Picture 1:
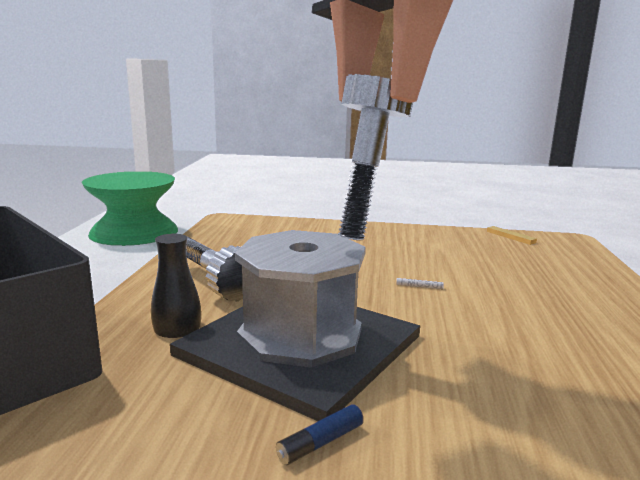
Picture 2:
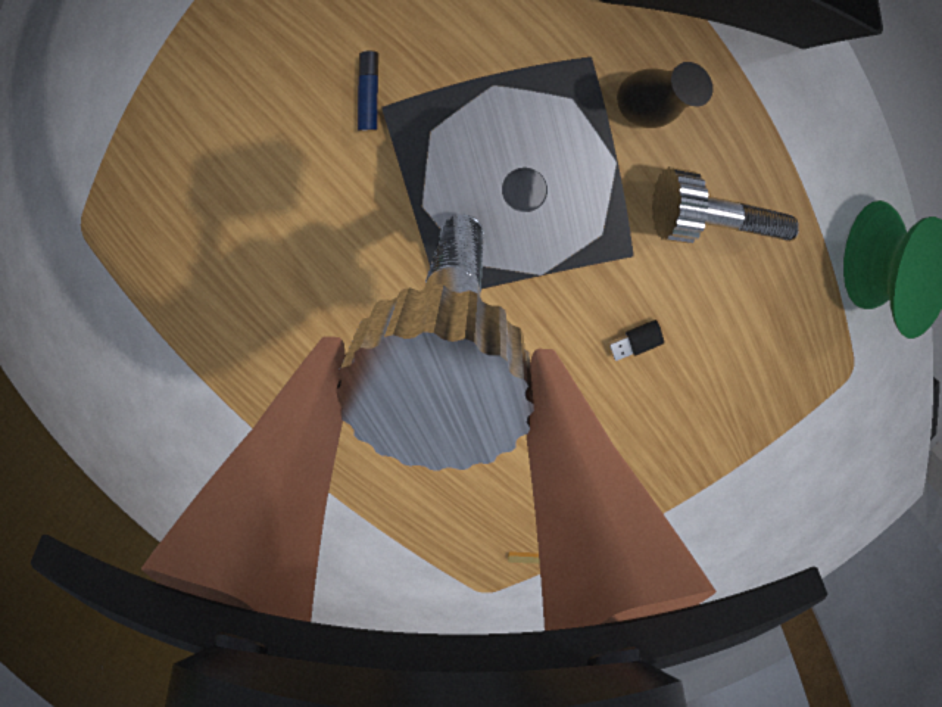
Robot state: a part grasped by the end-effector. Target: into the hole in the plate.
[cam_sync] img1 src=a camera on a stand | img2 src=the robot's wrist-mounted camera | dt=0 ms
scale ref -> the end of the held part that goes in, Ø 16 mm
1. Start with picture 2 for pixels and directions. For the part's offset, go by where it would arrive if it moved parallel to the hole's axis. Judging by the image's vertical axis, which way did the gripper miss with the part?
Down
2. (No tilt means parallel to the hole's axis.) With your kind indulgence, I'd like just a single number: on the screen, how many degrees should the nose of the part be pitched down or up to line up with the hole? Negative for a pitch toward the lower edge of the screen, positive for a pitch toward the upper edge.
-12.7°
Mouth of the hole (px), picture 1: (303, 247)
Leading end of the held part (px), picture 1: (350, 237)
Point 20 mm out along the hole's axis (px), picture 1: (304, 214)
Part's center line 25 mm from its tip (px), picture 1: (359, 194)
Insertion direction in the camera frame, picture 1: [-0.02, 0.95, 0.31]
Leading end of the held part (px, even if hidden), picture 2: (462, 233)
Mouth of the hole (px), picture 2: (524, 189)
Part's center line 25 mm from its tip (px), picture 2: (457, 263)
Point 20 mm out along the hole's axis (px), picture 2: (528, 193)
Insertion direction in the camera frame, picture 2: [0.06, -0.45, 0.89]
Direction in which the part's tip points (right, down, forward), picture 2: [0.05, -0.64, 0.77]
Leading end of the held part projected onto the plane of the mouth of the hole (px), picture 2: (464, 229)
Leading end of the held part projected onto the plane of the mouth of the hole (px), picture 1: (350, 251)
